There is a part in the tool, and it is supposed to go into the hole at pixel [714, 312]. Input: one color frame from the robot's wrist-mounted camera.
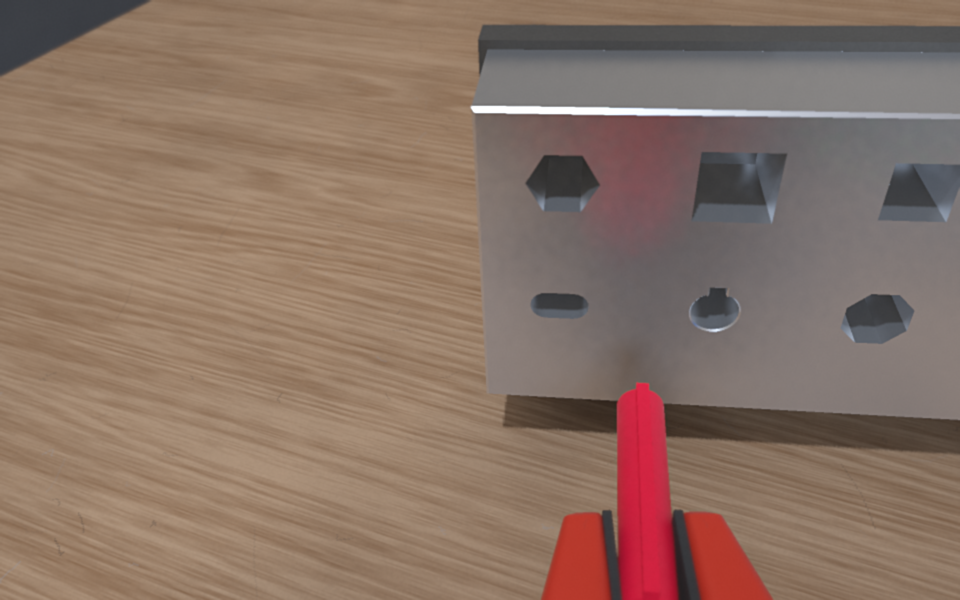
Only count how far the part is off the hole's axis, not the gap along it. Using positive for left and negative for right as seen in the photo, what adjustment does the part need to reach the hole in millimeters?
-13.8 mm
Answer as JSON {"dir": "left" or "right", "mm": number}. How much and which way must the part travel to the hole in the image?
{"dir": "right", "mm": 13.8}
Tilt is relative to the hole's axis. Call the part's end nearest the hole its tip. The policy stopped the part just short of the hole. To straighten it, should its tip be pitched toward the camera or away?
Its tip should be pitched toward the camera.
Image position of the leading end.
[640, 406]
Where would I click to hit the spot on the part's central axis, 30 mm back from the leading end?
[645, 556]
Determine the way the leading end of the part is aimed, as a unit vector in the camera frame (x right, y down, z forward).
[0.13, -0.55, 0.82]
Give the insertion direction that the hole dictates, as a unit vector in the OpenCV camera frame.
[0.12, -0.64, 0.76]
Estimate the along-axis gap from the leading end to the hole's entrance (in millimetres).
22.4 mm
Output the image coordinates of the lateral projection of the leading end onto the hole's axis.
[729, 403]
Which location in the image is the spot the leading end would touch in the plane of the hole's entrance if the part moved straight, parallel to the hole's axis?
[636, 317]
